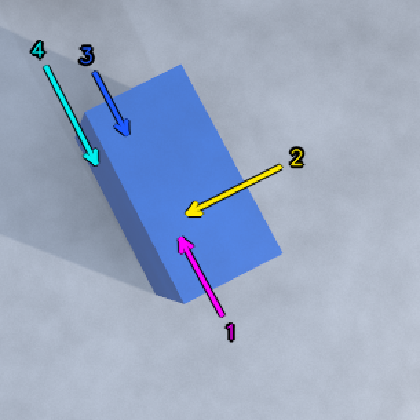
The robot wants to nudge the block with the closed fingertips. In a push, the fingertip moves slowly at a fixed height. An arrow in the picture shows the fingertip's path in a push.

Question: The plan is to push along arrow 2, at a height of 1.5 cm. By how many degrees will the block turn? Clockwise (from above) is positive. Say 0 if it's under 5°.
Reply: 17
